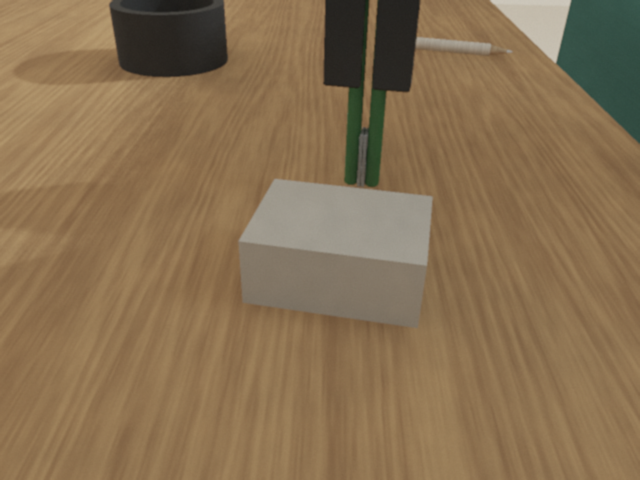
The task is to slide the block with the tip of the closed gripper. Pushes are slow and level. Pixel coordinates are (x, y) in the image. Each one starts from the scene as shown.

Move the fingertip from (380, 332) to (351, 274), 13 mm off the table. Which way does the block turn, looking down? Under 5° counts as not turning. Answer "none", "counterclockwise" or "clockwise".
none

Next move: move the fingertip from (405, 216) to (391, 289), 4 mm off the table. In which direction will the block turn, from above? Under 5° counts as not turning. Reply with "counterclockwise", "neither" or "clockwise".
clockwise

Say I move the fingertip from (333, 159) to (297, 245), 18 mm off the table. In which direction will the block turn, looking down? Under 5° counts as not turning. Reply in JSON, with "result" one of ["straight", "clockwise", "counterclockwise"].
{"result": "counterclockwise"}
